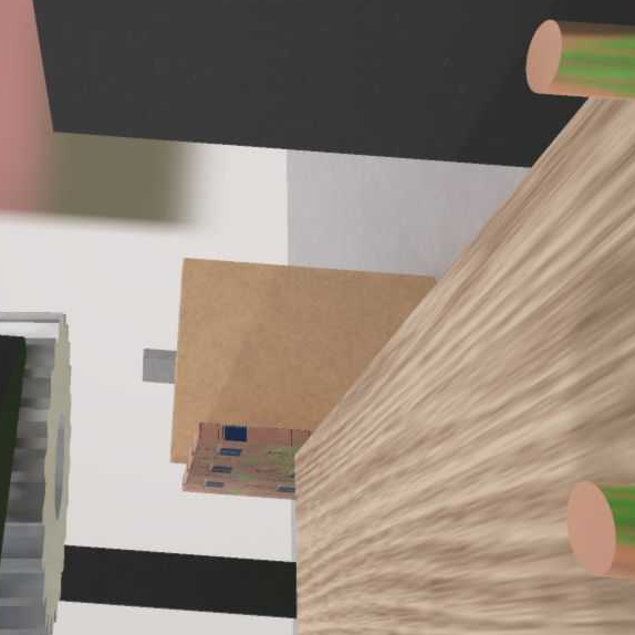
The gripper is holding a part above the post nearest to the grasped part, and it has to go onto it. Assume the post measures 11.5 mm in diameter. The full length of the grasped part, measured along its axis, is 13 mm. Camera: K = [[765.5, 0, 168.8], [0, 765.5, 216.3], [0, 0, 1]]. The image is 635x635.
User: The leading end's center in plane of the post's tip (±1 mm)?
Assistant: No
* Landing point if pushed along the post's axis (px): (575, 503)
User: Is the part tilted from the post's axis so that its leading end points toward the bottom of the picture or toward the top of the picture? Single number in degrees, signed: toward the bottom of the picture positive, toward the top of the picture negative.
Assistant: -4
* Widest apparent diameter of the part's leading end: 290 px
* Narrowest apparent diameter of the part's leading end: 23 px
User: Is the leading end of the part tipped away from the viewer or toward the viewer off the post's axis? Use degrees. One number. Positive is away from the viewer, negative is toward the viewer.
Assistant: 2
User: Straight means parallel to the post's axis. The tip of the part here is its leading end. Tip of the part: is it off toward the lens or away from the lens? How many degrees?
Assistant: Away from the lens, 2°
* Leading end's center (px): (59, 465)
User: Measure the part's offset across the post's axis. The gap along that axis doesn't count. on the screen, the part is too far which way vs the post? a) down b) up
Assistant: b
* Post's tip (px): (589, 527)
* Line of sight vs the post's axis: 61°
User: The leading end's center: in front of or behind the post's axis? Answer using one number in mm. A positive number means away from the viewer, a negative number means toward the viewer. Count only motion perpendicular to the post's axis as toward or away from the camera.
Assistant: 3.0
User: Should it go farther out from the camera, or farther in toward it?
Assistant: Farther in toward the camera, 3.0 mm.
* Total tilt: 4°
